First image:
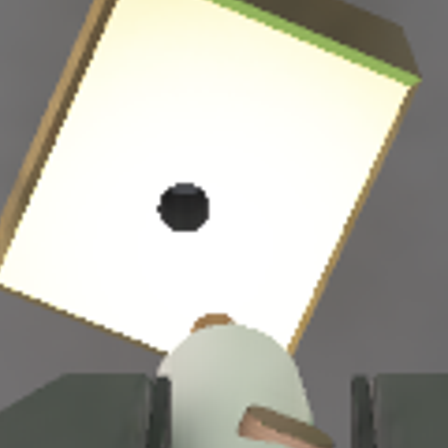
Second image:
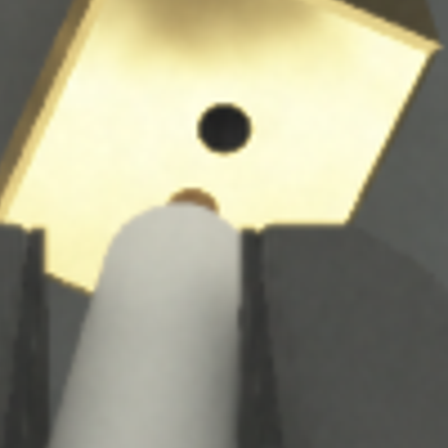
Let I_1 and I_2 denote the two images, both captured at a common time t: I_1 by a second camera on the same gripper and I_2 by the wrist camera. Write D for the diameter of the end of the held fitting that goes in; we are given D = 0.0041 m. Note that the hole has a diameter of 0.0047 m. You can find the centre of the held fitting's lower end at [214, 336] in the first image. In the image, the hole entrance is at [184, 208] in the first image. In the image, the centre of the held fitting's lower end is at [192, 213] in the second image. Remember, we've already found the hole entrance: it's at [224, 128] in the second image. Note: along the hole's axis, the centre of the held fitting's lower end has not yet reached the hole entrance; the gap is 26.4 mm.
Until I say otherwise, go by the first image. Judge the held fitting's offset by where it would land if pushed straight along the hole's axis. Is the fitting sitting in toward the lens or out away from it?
out
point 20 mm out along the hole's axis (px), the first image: [182, 280]
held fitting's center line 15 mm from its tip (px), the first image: [230, 407]
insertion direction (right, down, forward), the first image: [-0.02, -0.25, 0.97]
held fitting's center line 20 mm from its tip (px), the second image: [169, 320]
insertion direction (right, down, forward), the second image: [0.02, -0.25, 0.97]
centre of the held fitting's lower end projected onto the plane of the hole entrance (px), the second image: [194, 101]
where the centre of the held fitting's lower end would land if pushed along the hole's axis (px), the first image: [213, 234]
